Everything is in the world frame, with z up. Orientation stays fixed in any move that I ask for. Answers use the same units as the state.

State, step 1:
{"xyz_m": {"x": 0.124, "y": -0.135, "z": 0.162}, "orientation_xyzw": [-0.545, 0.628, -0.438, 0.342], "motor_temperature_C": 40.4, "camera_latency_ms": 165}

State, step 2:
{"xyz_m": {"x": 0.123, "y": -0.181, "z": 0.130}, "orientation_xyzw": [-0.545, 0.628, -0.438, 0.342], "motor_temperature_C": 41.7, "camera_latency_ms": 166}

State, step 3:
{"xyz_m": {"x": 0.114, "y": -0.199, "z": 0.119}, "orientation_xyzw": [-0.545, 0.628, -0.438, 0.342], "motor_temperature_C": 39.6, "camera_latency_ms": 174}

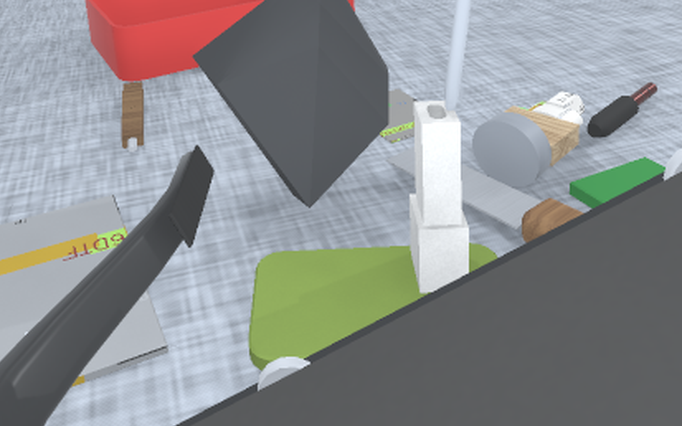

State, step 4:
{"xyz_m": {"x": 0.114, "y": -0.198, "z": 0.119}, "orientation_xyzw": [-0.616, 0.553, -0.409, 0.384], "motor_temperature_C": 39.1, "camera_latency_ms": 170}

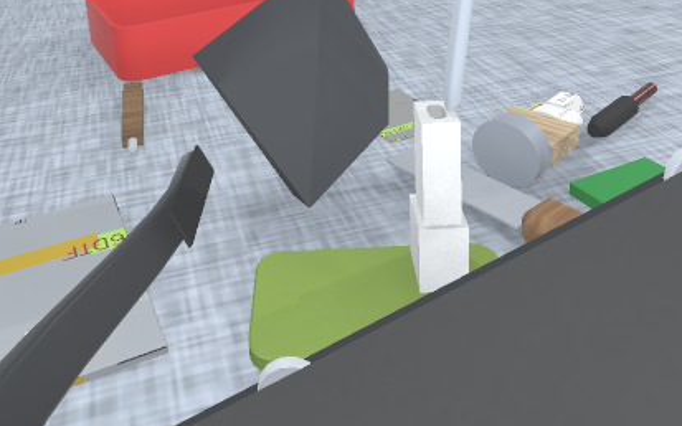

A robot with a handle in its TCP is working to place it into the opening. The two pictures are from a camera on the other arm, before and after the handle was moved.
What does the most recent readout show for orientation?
[-0.616, 0.553, -0.409, 0.384]

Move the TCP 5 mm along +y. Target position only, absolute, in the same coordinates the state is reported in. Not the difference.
{"x": 0.114, "y": -0.193, "z": 0.119}

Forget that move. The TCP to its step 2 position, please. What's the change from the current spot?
{"x": 0.009, "y": 0.017, "z": 0.011}
